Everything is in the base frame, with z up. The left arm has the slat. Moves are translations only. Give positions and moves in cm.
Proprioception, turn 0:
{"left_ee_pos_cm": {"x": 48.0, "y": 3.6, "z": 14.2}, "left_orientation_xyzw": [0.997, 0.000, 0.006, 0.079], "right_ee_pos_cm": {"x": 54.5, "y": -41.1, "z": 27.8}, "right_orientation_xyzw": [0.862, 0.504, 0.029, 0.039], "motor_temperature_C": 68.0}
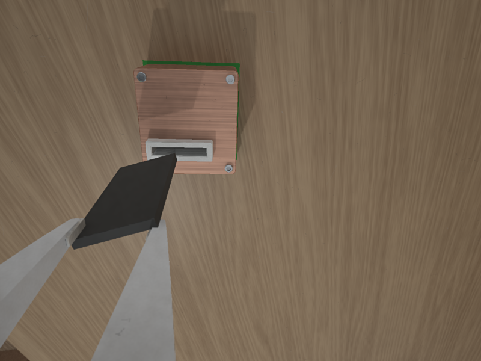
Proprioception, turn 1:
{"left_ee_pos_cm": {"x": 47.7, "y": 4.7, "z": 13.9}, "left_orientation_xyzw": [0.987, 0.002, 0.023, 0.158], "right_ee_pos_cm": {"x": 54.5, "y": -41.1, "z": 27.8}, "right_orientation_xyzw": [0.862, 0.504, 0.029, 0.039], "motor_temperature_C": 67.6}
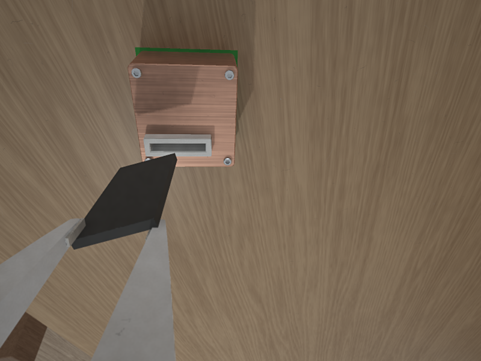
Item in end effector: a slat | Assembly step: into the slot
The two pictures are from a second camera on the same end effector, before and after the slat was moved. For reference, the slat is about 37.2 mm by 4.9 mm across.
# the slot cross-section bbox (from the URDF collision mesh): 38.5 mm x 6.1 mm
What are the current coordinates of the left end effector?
{"x": 47.7, "y": 4.7, "z": 13.9}
